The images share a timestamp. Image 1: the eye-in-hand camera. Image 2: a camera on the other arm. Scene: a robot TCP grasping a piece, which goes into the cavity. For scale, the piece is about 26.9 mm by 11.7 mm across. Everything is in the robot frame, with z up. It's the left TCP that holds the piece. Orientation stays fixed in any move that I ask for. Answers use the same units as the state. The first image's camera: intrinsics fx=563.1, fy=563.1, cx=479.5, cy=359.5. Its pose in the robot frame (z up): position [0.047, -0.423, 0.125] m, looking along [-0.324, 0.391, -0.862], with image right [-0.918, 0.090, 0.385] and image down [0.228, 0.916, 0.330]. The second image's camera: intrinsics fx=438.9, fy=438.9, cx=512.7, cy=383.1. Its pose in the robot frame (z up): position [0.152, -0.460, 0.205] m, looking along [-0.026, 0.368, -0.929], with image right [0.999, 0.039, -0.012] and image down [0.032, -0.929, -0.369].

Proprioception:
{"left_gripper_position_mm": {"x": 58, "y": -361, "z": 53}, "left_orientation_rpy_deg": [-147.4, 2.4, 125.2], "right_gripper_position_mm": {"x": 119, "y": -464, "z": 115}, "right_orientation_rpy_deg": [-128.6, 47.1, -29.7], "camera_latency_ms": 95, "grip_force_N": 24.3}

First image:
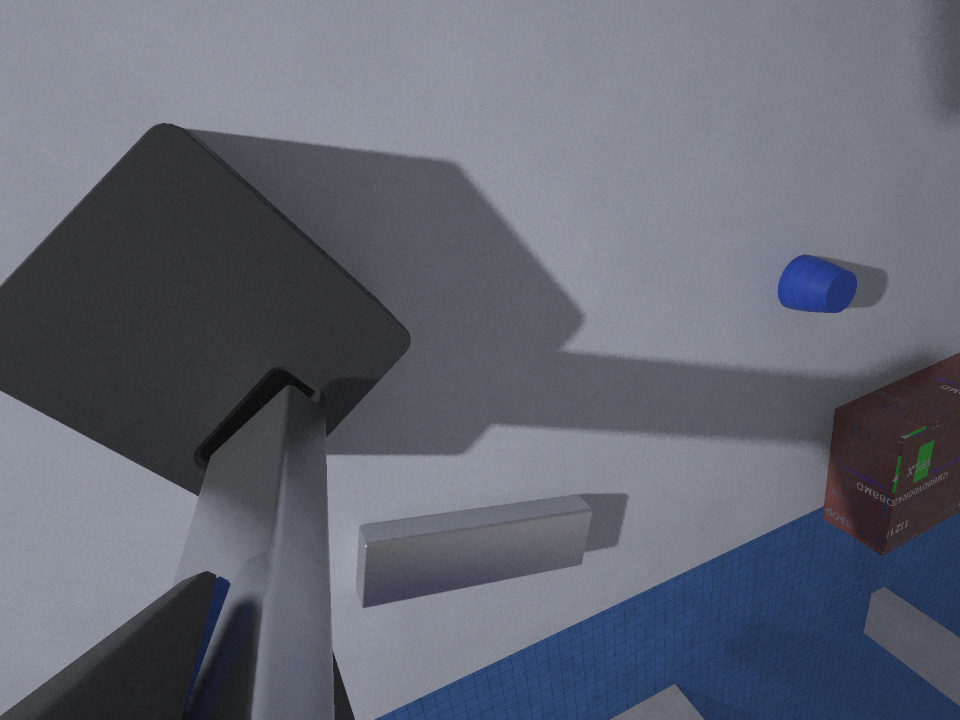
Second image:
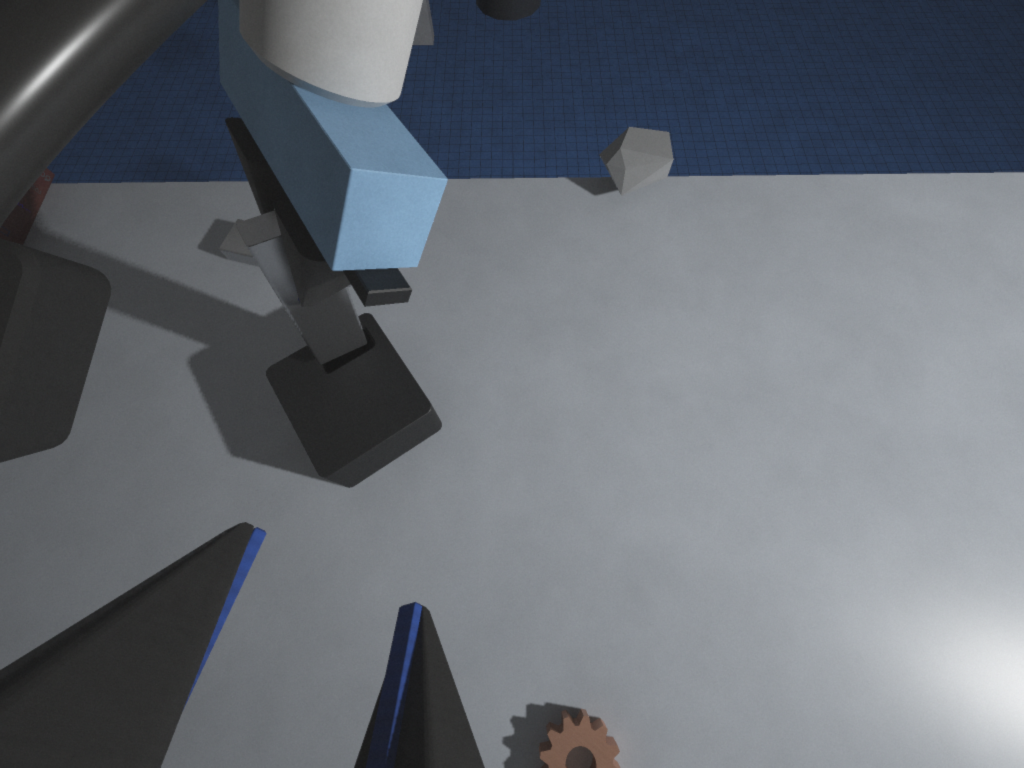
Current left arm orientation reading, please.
[-147.4, 2.4, 125.2]

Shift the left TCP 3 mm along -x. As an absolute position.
{"x": 55, "y": -361, "z": 53}

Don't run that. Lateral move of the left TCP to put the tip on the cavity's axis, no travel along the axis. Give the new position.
{"x": 59, "y": -361, "z": 53}
